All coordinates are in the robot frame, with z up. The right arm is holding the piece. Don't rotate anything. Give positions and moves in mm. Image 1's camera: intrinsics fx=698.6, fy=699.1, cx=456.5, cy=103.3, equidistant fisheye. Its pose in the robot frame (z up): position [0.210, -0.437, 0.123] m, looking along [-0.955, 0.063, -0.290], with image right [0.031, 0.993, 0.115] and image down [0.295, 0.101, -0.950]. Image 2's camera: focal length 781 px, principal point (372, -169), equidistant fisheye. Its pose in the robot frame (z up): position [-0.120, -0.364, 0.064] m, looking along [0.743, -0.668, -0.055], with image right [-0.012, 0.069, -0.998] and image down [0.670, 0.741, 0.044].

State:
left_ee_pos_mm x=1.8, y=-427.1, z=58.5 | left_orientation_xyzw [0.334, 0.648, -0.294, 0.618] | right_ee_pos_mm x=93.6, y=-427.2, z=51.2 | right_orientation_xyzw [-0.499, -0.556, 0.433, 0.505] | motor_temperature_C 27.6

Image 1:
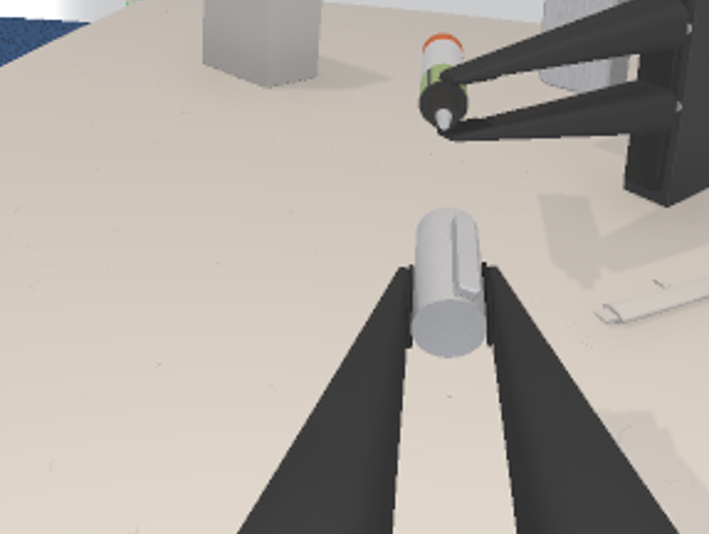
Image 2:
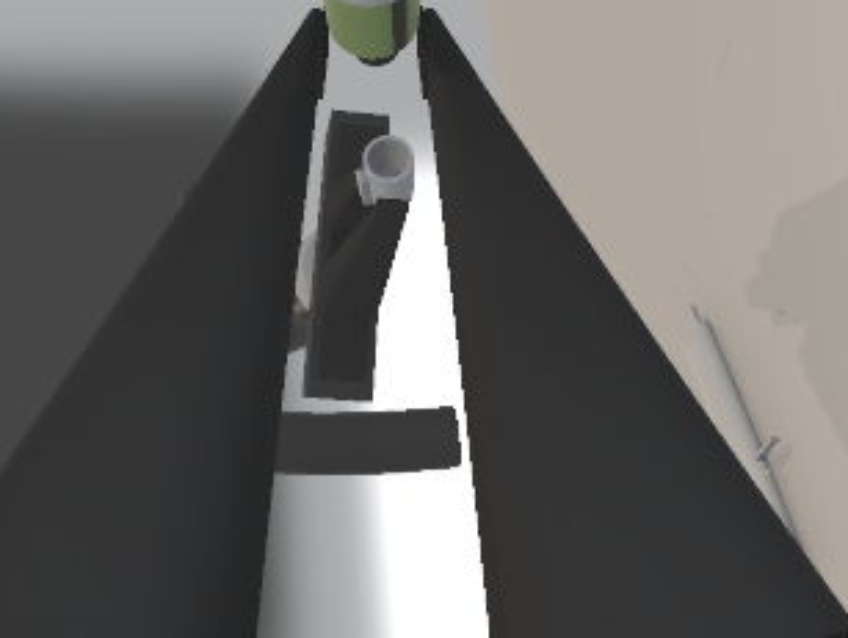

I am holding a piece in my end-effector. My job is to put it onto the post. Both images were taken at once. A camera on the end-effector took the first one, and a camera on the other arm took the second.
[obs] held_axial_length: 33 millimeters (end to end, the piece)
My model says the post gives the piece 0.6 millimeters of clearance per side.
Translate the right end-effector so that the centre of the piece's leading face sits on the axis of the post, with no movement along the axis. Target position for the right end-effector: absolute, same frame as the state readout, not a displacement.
x=93.6, y=-427.5, z=51.5
